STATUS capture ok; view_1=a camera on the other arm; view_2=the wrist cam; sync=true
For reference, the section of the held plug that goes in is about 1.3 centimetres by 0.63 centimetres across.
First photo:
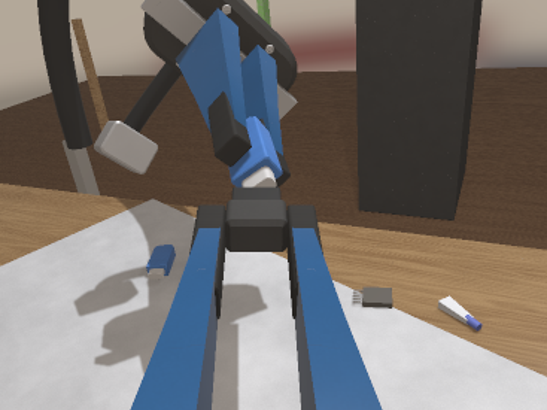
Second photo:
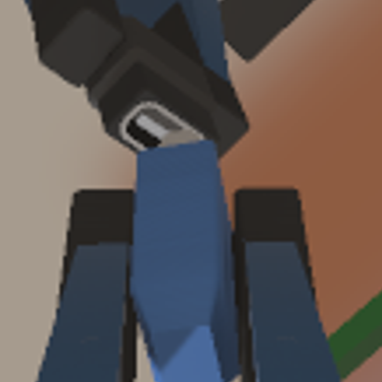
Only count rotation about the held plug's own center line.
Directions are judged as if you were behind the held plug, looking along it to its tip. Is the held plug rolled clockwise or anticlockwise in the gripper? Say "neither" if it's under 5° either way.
Anticlockwise
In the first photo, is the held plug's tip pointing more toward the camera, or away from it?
Toward
